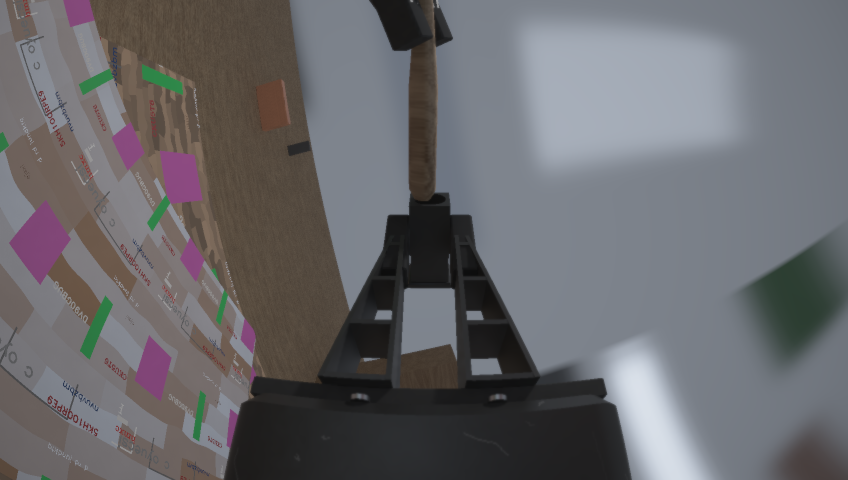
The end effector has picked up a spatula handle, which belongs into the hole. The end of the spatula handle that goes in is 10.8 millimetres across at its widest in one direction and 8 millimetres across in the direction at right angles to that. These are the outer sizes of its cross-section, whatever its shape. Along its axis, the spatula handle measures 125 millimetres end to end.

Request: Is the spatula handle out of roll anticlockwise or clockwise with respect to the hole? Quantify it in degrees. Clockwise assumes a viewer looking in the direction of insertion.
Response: clockwise, 29 degrees
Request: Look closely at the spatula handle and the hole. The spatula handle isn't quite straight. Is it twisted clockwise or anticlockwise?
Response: clockwise
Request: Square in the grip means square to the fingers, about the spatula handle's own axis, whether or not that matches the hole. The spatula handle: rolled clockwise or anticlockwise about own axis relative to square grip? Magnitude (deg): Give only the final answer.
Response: clockwise, 1 degree
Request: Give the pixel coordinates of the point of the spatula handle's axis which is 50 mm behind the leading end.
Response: [423, 68]
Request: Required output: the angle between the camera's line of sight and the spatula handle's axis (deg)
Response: 67 degrees
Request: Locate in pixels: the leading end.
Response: [422, 198]
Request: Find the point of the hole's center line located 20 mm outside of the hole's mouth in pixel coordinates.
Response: [429, 150]
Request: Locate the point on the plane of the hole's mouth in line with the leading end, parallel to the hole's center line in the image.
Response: [422, 198]
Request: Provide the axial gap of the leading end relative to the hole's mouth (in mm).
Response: 0.2 mm
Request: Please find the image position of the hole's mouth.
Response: [429, 198]
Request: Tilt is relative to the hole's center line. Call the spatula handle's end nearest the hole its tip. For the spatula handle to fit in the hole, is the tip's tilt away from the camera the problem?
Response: No
